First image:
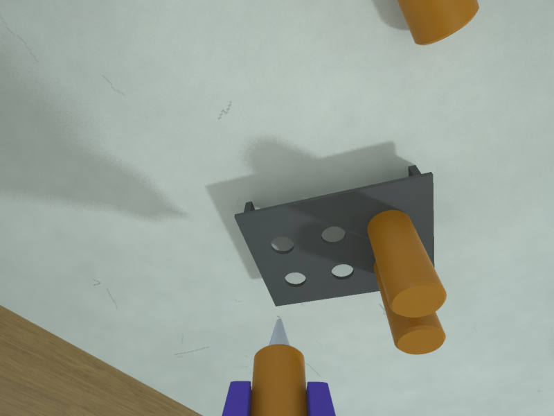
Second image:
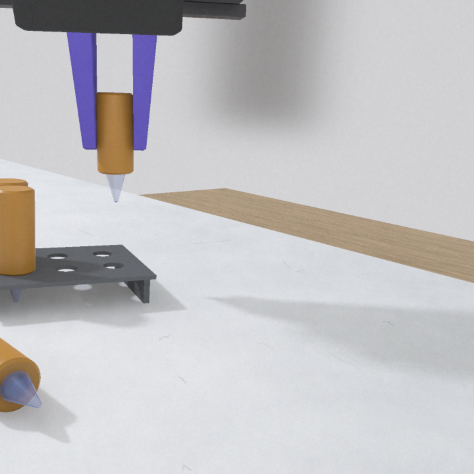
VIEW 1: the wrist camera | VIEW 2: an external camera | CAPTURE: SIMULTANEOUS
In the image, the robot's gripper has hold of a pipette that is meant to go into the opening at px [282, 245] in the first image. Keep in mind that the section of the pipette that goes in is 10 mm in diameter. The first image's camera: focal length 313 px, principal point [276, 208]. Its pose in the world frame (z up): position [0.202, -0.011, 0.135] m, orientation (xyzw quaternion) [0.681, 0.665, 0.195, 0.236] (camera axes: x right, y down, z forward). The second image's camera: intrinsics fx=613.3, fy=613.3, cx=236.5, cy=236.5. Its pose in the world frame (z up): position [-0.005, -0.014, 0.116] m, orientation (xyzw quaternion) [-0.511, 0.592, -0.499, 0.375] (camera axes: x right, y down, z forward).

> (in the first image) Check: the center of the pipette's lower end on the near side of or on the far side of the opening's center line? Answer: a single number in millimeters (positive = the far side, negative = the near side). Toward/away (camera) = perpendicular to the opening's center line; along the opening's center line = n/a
12.6
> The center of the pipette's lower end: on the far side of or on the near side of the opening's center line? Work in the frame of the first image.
far side
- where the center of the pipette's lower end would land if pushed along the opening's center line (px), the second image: [114, 258]
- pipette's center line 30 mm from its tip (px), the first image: [278, 401]
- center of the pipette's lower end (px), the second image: [116, 201]
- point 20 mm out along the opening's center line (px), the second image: [114, 226]
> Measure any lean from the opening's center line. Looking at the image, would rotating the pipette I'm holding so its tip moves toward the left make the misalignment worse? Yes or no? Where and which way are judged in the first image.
Yes
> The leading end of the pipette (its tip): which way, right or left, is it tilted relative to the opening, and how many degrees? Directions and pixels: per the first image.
Left, 2°
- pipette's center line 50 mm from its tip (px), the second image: [114, 102]
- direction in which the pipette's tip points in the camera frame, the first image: [0.01, -0.57, 0.82]
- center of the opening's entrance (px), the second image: [113, 265]
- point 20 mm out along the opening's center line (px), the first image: [280, 279]
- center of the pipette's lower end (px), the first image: [279, 320]
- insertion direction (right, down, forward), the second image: [-0.07, 0.97, 0.22]
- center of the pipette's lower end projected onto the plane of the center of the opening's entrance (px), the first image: [281, 265]
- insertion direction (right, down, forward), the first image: [0.05, -0.58, 0.81]
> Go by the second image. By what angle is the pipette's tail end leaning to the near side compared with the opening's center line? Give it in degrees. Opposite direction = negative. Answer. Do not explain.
1
